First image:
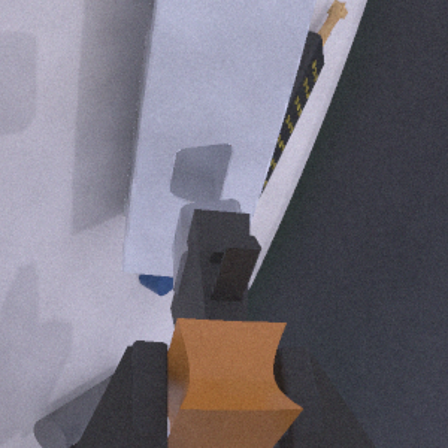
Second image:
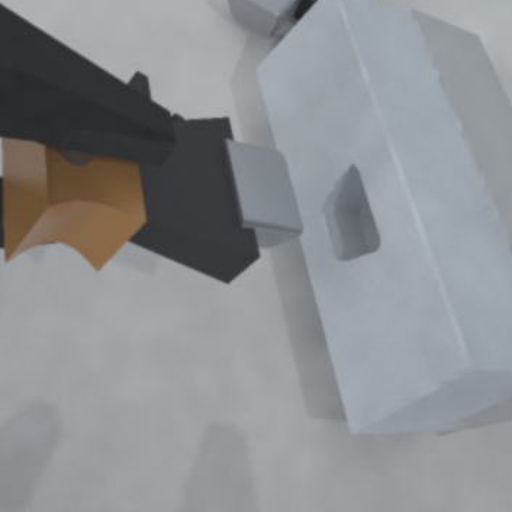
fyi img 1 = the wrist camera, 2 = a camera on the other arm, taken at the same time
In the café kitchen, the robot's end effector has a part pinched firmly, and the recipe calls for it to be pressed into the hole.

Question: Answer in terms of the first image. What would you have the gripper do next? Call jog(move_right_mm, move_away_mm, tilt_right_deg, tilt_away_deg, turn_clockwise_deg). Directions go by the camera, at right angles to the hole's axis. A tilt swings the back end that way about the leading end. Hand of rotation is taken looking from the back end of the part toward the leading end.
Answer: jog(0.0, 0.0, 0, 0, 0)
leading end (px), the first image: [203, 228]
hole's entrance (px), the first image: [199, 175]
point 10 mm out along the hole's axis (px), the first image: [201, 198]
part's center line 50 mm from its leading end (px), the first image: [218, 405]
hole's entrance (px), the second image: [347, 218]
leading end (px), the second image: [276, 206]
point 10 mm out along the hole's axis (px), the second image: [315, 212]
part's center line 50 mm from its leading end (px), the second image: [67, 169]
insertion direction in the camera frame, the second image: [0.80, 0.18, 0.58]
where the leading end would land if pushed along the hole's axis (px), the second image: [347, 218]
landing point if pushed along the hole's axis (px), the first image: [199, 175]
